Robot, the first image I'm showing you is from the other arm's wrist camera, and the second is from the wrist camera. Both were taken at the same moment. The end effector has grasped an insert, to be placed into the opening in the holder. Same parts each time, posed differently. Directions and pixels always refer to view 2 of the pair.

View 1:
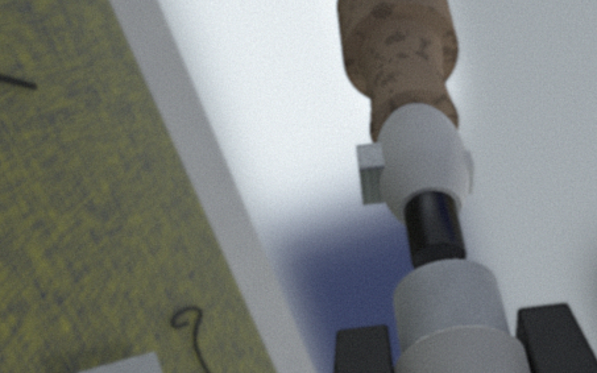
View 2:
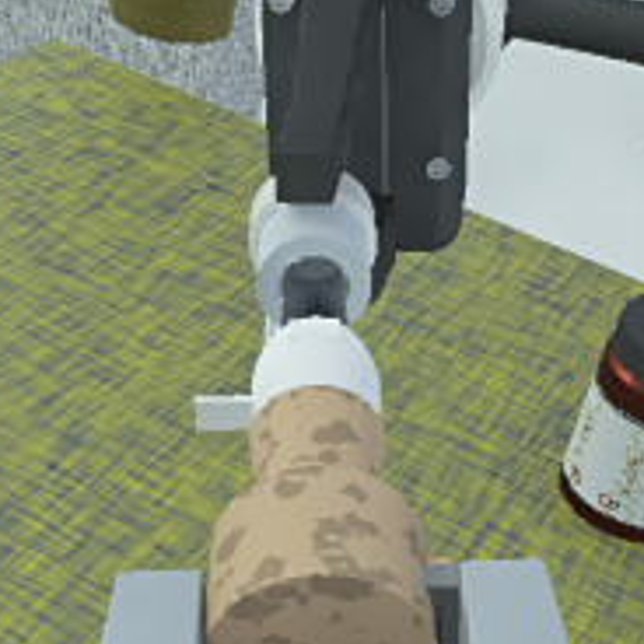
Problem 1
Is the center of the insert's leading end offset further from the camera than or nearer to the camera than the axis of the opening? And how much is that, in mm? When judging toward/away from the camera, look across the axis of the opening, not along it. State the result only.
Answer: 0.0 mm
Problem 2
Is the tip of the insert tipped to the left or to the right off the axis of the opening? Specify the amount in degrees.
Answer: 0°
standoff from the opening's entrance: 7.2 mm

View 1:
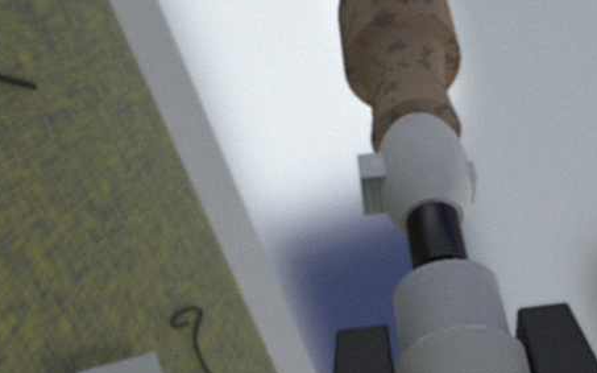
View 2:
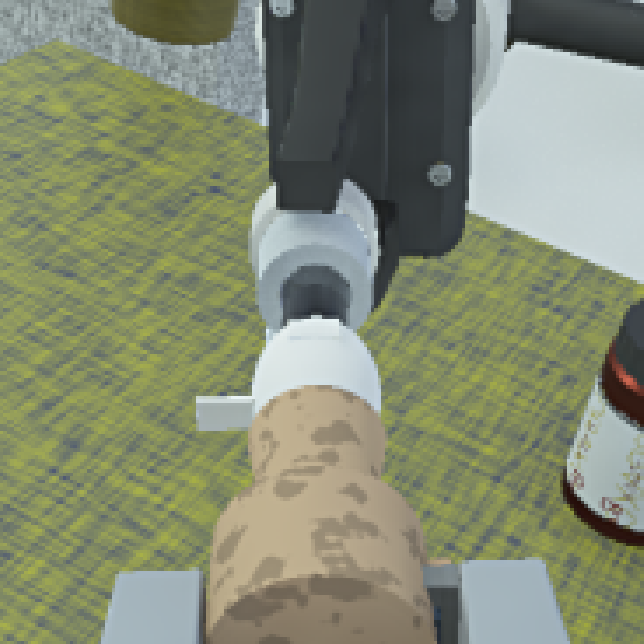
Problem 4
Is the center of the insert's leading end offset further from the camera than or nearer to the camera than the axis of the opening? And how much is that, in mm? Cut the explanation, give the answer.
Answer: 0.0 mm
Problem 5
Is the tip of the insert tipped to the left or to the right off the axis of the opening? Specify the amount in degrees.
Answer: 0°
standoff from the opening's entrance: 4.6 mm

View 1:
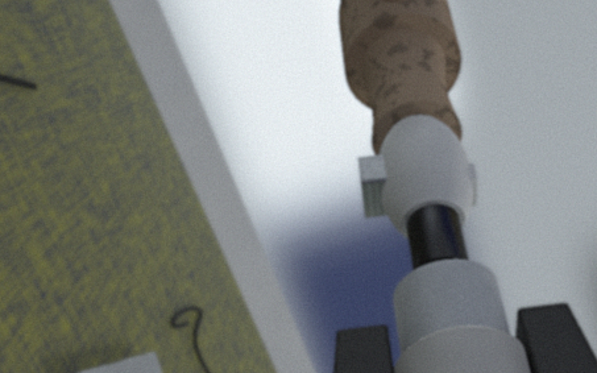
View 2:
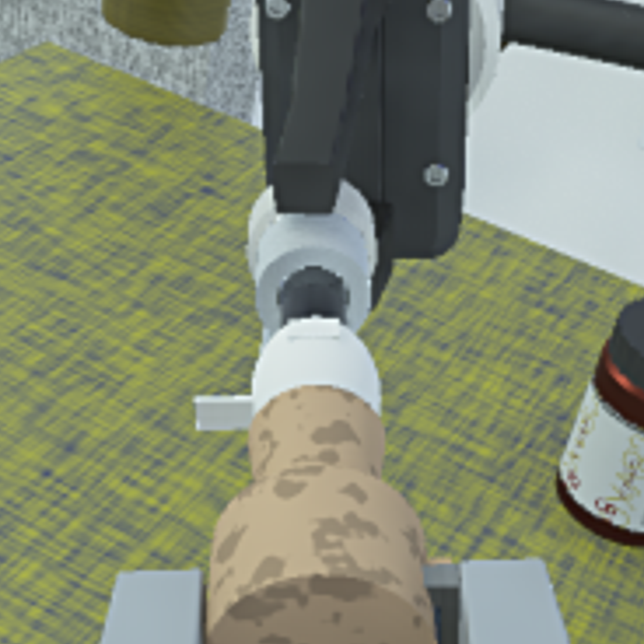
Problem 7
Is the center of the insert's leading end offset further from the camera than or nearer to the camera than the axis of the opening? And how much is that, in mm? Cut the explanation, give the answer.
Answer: nearer, 0.1 mm
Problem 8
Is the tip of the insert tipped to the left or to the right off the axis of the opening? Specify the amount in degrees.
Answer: 0°
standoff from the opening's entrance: 4.0 mm

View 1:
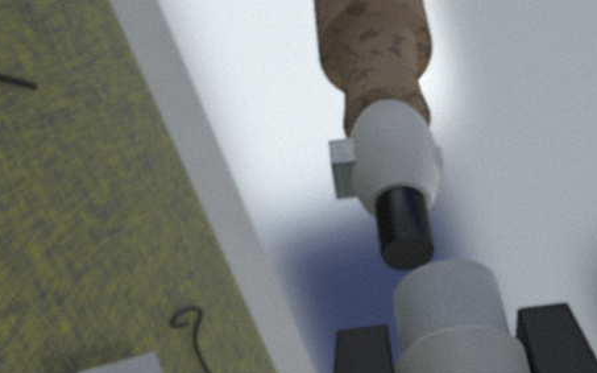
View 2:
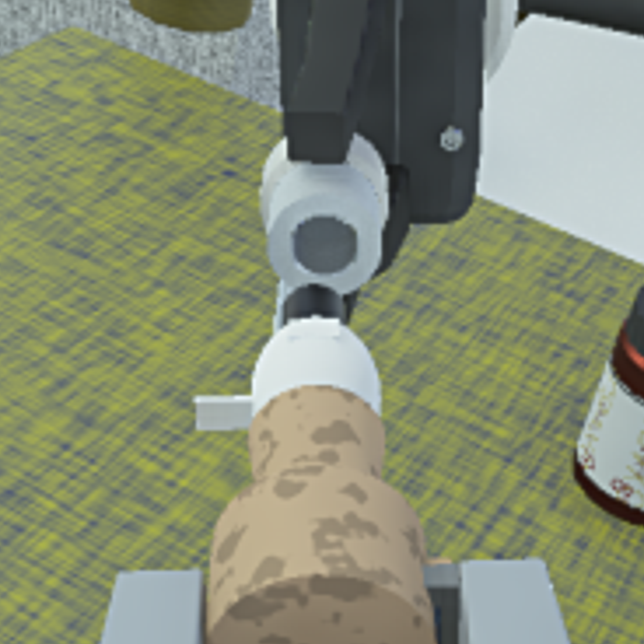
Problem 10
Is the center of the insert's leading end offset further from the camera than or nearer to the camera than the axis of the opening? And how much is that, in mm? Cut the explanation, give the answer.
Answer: further, 5.0 mm
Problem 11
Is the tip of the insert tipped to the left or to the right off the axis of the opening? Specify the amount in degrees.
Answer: left, 1°
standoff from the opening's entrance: 10.9 mm
